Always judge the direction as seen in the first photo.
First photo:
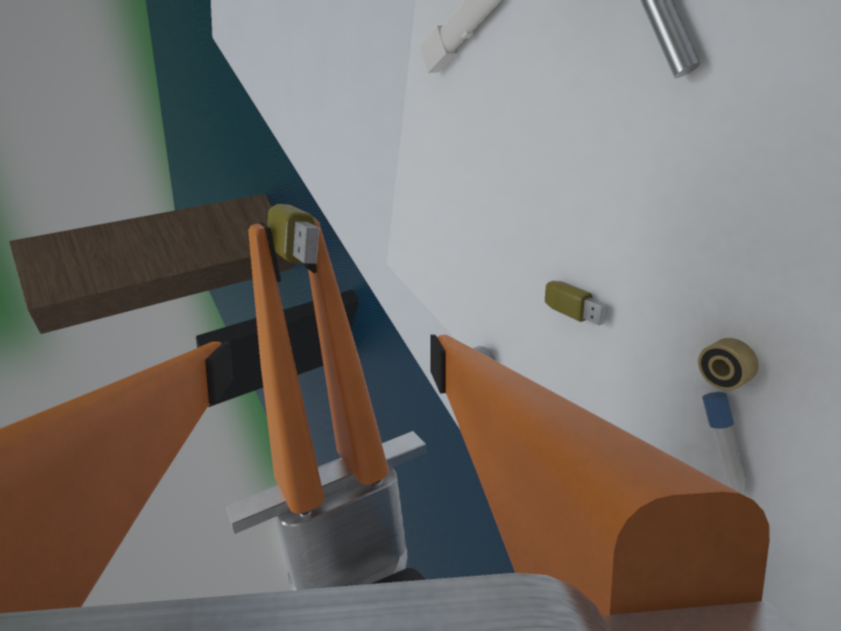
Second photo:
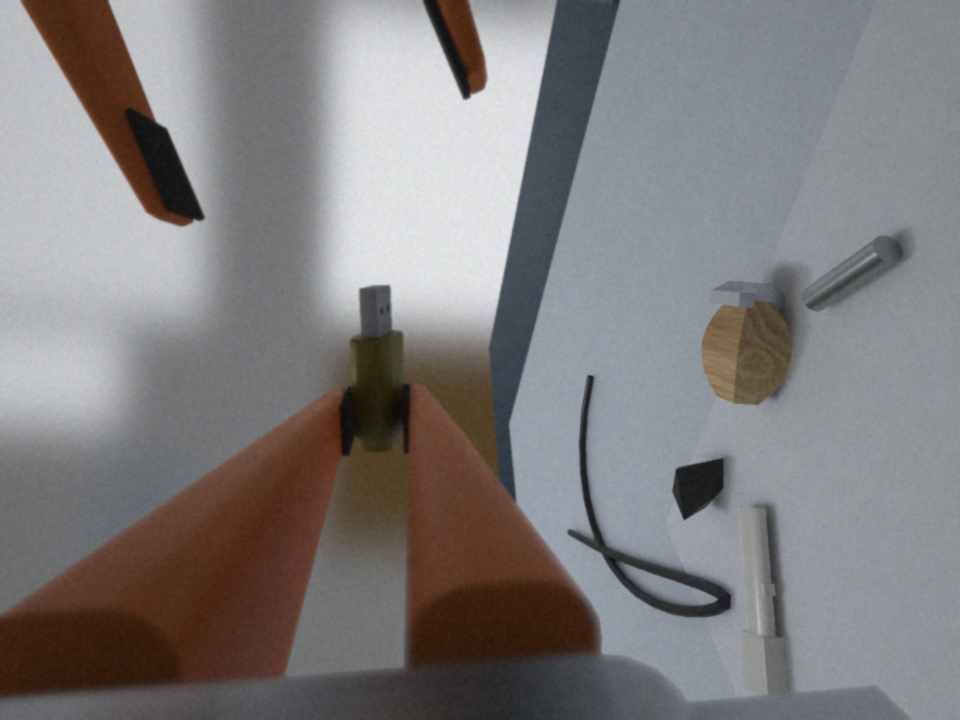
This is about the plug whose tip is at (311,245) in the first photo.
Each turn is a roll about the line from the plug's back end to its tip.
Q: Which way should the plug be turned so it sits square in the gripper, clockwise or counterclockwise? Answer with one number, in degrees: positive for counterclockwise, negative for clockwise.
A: 15

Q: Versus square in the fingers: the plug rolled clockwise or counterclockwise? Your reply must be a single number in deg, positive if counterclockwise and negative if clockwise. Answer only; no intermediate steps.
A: -15
